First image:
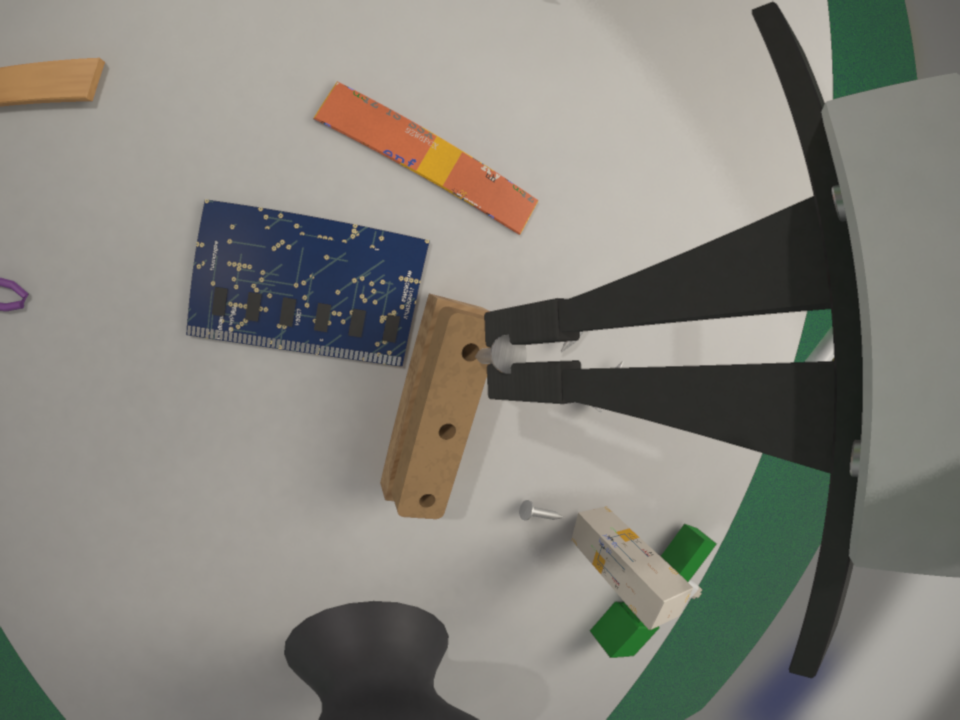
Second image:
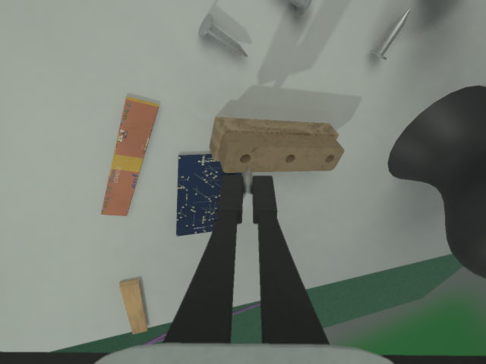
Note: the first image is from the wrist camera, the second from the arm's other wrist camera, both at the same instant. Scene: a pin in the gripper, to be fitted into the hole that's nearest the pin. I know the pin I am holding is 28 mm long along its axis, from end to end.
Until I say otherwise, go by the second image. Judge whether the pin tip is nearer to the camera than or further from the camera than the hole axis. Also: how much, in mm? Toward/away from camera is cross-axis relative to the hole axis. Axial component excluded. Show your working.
The second image: tip at (248, 166), hole at (245, 158)
The first image: tip at (476, 356), hole at (470, 352)
Let g be the gap along the axis, d the offset away from the second image's camera, and s the offset to the right in the second image
s ≈ -0.3 mm
In the second image it looks 4.6 mm out along the axis: 0.69 g + 0.72 d = 4.6
In the first image it looks 2.4 mm out along the axis: 0.42 g - 0.49 d + 0.76 s = 2.4
Solving: g = 6.5 mm, d = 0.2 mm
=> Further, 0.2 mm
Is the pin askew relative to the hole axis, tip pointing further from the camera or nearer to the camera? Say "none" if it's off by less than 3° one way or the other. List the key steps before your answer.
Tip at (248, 166)
20 mm back along its center line: (247, 190)
If it were straight, that would be at (258, 189)
The difference has a component of 2.4 px nearer to the camera
At about 1.15 px/mm, that's 2.4 / 1.15 = 2.1 mm
Its rear end leans asin(2.1 / 20) = 6° that way, so its tip points further from the camera
=> Further
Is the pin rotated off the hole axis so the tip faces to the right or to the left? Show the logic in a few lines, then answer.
Tip at (248, 166)
20 mm back along its center line: (247, 190)
If it were straight, that would be at (258, 189)
The difference has a component of 10.1 px to the left
At about 1.8 px/mm, that's 10.1 / 1.8 = 5.6 mm
Its rear end leans asin(5.6 / 20) = 16° that way, so its tip points to the right
=> Right
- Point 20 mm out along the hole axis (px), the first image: (490, 368)
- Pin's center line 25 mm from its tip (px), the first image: (505, 354)
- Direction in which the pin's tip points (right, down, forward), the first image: [-0.36, 0.02, 0.93]
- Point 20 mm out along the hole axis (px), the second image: (255, 180)
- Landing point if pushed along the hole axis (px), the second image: (245, 159)
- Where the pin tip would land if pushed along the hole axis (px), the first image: (470, 351)
